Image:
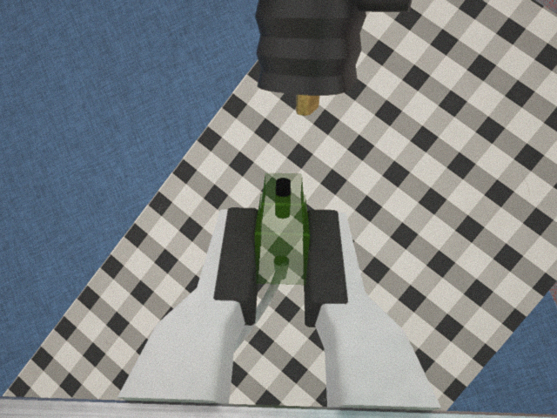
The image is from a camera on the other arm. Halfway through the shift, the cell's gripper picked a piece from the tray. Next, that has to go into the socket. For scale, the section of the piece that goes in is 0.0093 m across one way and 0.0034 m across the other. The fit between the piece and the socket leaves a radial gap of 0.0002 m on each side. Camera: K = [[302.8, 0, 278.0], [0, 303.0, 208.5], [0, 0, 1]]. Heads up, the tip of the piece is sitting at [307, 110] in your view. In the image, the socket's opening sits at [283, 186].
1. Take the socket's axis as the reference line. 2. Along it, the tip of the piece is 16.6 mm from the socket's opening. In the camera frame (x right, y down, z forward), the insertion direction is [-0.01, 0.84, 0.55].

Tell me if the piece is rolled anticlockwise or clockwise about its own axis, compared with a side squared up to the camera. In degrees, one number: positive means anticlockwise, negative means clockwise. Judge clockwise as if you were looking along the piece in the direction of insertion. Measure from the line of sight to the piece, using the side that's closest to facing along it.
-17
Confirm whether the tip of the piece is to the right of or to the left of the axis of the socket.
right
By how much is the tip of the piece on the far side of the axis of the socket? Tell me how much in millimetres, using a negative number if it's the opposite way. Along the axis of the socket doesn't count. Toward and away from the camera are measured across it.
6.5
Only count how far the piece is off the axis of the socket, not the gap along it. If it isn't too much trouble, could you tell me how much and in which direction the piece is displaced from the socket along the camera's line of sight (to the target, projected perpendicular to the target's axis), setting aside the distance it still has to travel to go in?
6.5 mm away from the camera
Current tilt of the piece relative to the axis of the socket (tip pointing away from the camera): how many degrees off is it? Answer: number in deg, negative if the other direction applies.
0
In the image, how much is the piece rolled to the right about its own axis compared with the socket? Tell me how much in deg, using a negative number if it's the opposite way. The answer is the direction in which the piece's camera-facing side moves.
-22
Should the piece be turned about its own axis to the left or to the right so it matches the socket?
right
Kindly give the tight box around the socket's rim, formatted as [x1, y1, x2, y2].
[275, 177, 290, 196]
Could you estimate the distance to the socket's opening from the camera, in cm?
7.3 cm
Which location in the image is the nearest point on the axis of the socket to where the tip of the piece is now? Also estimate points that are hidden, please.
[284, 117]
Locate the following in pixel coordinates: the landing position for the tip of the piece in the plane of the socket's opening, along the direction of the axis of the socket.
[303, 175]
